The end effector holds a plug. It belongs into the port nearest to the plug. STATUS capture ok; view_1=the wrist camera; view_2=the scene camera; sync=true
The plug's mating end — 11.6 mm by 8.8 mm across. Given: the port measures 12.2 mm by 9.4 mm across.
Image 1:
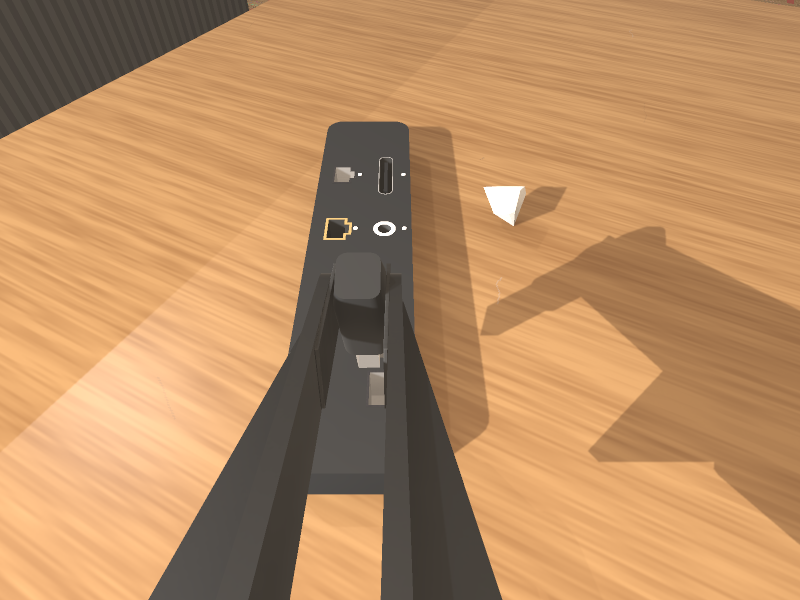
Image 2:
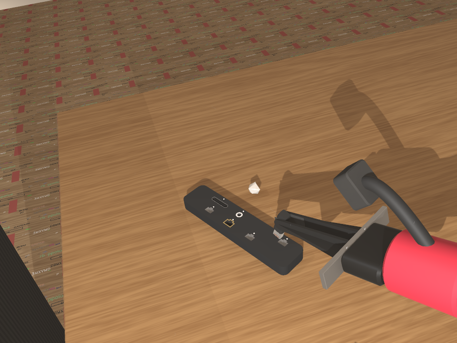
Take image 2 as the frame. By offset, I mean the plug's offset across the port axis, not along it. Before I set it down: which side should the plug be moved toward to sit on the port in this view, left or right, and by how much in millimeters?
Right, 6.3 millimeters
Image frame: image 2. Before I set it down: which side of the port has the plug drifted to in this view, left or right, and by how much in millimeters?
Left, 6.3 millimeters
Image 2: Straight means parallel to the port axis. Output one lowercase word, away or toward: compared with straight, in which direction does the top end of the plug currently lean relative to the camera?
toward
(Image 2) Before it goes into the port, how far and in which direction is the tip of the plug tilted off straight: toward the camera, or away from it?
10° away from the camera
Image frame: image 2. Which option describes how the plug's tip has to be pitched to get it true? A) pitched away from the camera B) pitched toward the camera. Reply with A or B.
B
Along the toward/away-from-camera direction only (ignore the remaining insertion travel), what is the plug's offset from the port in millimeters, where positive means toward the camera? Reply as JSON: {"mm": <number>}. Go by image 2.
{"mm": -1.4}
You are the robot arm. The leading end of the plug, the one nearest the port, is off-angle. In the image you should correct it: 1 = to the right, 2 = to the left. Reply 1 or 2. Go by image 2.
1
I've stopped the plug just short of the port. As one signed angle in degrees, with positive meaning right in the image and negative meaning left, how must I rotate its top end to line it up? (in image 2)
-11°
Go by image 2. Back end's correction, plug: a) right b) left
b
